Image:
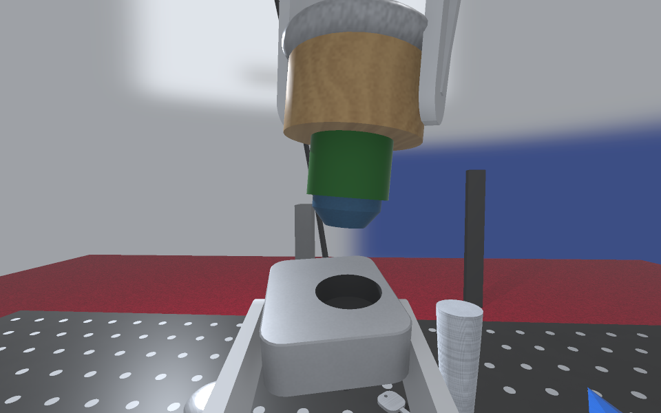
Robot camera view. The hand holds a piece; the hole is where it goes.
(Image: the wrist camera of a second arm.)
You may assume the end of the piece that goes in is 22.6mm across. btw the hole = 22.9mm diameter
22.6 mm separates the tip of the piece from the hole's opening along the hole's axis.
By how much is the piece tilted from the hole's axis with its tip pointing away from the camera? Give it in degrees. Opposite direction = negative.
-11

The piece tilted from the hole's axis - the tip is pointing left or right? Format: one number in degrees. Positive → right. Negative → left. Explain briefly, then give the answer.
Tip at (344, 225)
50 mm back along its center line: (357, 72)
If it were straight, that would be at (344, 60)
The difference has a component of 13.8 px right
At about 3.27 px/mm, that's 13.8 / 3.27 = 4.2 mm
Its back end leans asin(4.2 / 50) = 5° that way, so its tip points left
Answer: -5

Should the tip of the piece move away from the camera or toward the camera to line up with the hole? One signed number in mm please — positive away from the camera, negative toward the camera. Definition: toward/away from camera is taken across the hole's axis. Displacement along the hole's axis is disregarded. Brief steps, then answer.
Tip at (344, 225), hole at (348, 289)
Gap along the axis ≈ 22.6 mm
Pushed straight in, it lands at (344, 287)
Its miss has a component of 2.3 px away from the camera
Scale that way ≈ 1.48 px/mm
Offset = 2.3 / 1.48 = 1.6 mm
Answer: -1.6
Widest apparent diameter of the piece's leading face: 41 px
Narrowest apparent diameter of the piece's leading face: 4 px
